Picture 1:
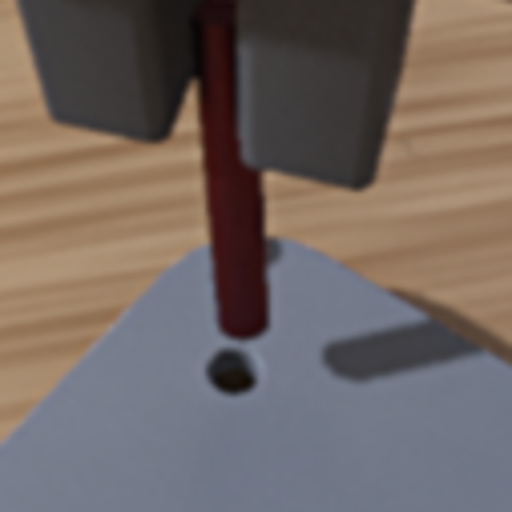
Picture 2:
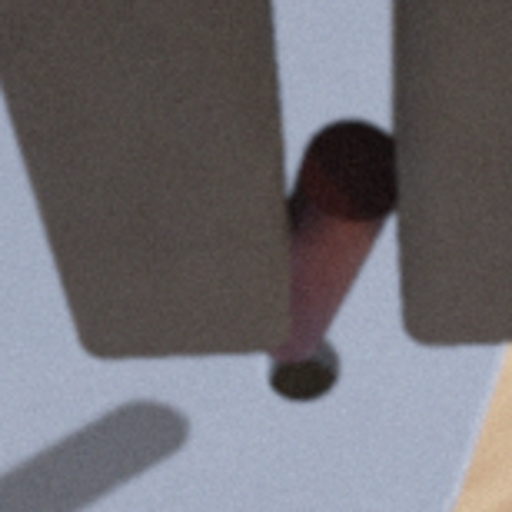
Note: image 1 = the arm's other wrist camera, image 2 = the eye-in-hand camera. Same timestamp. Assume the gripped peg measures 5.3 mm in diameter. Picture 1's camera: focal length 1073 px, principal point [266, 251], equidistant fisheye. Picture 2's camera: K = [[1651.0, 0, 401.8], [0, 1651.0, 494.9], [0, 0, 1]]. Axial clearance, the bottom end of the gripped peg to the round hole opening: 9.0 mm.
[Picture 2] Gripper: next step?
Tilt the gripped peg's rear end 7° to the left and 13° away from the viewer, pivoting on its bottom. Shift the gripped peg 0.6 mm to the right and 0.7 mm away from the viewer. Then guide it straight in.
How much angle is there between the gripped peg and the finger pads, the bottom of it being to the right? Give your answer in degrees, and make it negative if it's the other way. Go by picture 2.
-8
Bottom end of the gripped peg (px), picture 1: [243, 322]
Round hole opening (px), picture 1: [235, 370]
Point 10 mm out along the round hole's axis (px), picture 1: [236, 321]
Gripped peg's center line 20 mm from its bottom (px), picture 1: [232, 156]
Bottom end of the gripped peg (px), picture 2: [288, 325]
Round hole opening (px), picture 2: [300, 367]
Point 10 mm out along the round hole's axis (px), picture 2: [294, 309]
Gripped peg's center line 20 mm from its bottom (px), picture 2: [320, 248]
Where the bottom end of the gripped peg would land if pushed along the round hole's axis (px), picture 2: [293, 376]
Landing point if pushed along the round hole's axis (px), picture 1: [241, 366]
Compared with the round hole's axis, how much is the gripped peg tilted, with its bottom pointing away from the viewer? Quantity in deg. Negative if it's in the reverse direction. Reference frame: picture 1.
-14
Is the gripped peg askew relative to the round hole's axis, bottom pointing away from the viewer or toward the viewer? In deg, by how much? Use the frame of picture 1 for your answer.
Toward, 14°
